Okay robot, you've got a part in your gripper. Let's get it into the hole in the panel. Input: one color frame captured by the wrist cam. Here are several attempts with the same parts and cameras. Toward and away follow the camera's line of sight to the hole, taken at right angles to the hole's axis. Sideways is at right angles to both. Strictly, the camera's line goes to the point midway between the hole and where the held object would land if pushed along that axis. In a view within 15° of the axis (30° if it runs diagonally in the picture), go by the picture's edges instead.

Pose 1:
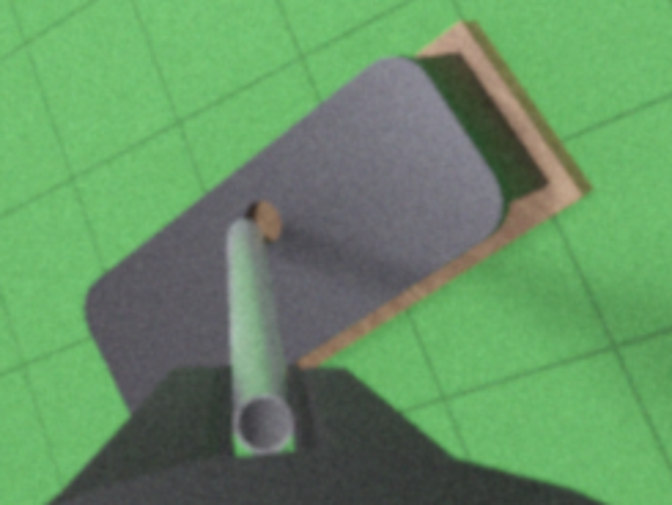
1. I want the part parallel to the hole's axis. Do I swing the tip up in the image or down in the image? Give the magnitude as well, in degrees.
Down, 13.4°

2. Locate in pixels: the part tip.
(245, 236)

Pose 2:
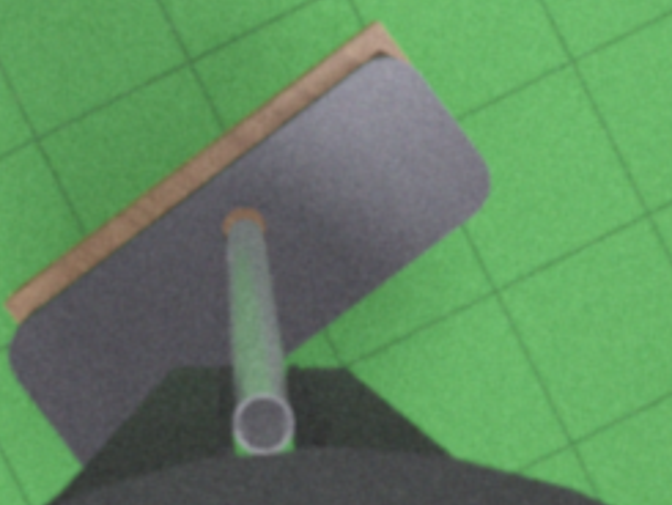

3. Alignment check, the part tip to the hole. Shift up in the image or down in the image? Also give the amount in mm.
0.0 mm

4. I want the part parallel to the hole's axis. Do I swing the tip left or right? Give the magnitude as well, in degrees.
0.0°

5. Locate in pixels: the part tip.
(245, 236)

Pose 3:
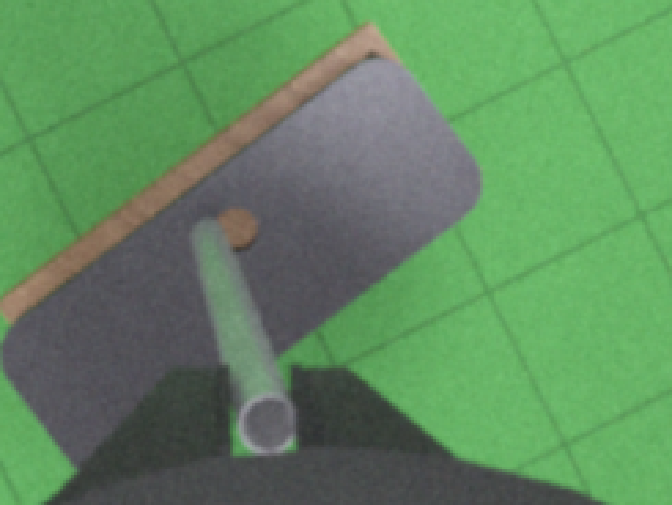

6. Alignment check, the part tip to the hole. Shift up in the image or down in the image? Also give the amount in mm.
Down, 0.4 mm

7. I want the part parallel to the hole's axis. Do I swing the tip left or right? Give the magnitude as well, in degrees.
Right, 5.1°

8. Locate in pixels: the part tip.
(208, 236)

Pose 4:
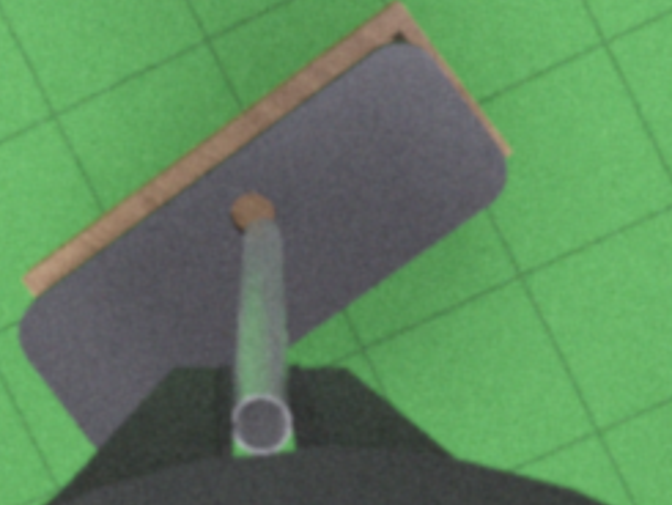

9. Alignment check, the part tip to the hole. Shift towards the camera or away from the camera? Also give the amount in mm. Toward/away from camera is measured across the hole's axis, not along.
Towards, 3.2 mm

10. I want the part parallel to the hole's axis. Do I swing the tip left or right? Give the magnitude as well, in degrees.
Right, 1.5°

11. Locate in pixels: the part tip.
(262, 235)

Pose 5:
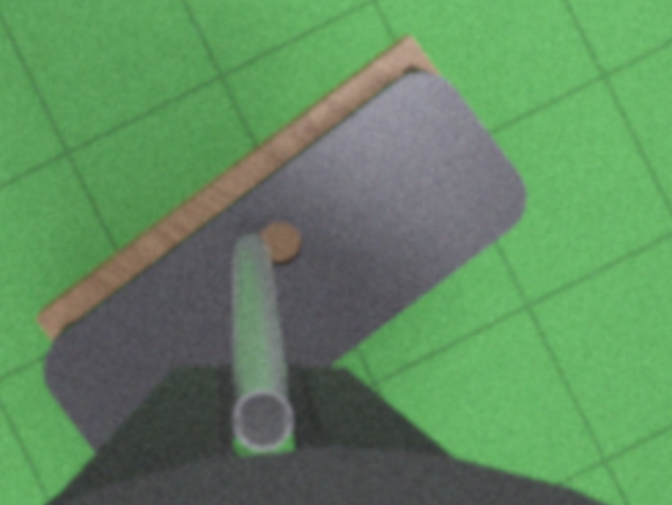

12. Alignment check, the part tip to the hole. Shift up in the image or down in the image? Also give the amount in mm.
0.0 mm

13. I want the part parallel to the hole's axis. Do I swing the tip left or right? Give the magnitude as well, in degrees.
Left, 0.6°

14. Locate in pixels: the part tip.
(251, 251)

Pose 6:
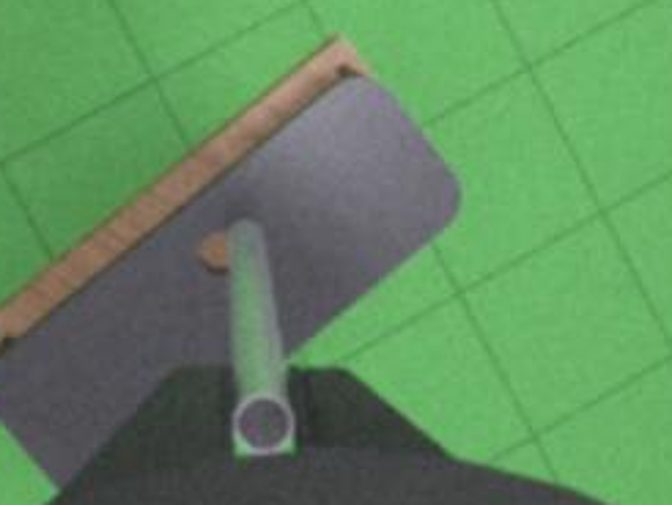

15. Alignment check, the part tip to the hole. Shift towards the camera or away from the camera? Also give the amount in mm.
Away, 3.7 mm

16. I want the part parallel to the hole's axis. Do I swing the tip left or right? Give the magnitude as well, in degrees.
Left, 4.1°

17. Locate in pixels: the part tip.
(245, 236)

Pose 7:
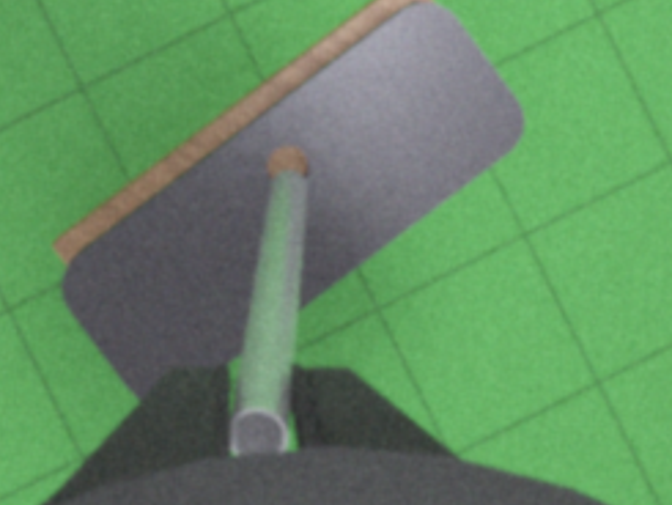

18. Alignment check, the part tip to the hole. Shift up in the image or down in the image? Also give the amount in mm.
Up, 1.0 mm

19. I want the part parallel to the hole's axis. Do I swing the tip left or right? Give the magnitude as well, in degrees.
Left, 6.0°

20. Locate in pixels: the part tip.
(289, 187)

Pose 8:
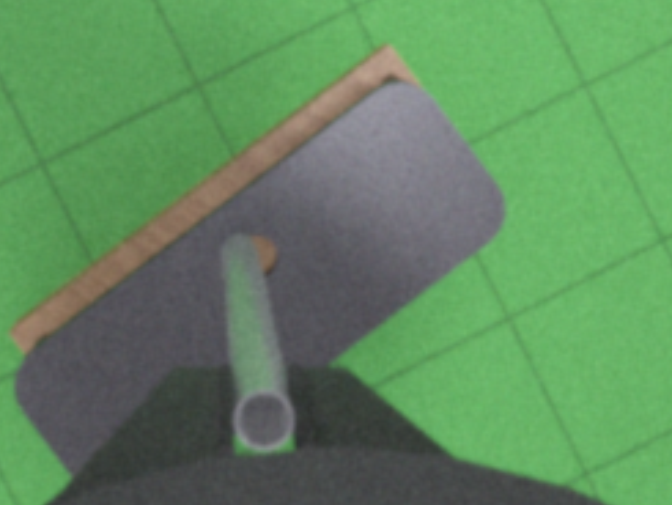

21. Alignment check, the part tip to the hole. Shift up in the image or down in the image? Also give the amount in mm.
Down, 1.9 mm

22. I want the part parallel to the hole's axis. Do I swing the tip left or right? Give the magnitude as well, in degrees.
Right, 0.5°

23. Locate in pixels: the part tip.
(240, 251)
